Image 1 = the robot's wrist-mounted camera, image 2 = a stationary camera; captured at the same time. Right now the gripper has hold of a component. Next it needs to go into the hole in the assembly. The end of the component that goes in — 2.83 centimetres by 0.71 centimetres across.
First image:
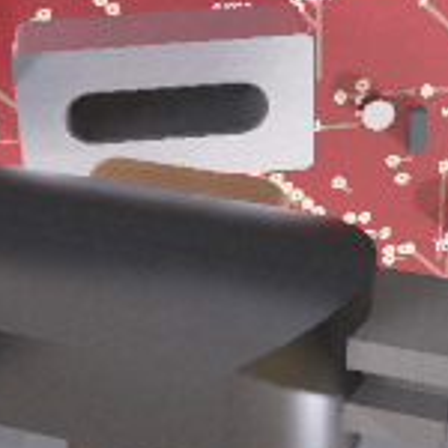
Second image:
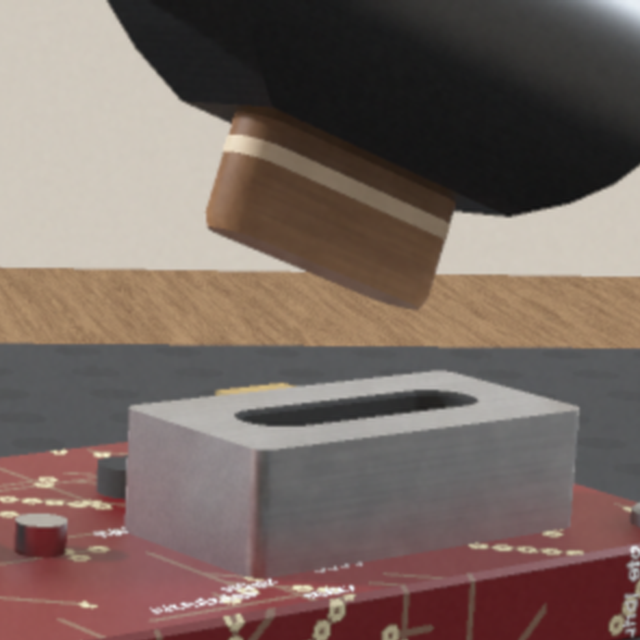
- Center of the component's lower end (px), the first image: (191,188)
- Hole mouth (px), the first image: (166,113)
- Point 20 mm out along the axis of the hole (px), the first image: (175,180)
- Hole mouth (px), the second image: (359,407)
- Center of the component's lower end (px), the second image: (315,269)
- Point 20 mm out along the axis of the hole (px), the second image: (370,208)
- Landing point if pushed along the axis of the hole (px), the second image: (308,400)
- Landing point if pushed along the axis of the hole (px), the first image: (184,143)
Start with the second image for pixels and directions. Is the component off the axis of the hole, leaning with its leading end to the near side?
Yes
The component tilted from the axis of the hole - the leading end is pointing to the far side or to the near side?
Near side
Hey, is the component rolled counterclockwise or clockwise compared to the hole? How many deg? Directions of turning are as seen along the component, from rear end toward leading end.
2° clockwise
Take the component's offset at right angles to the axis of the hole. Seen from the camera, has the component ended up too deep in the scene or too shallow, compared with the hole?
Too deep
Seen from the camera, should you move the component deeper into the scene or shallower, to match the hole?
Shallower
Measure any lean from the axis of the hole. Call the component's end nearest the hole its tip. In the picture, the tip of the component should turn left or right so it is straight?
right
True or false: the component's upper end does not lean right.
false
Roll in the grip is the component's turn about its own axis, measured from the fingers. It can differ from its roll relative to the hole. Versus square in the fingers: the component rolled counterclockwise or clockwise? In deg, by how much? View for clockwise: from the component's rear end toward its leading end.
1° counterclockwise
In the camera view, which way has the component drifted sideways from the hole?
To the left
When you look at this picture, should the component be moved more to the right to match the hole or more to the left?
right
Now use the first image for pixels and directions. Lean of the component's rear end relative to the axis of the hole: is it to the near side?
No
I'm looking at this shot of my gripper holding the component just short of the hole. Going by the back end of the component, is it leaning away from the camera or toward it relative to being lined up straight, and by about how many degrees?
Away from the camera, 2°
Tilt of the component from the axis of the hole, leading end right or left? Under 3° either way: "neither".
Right
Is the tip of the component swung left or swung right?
It's swung right.
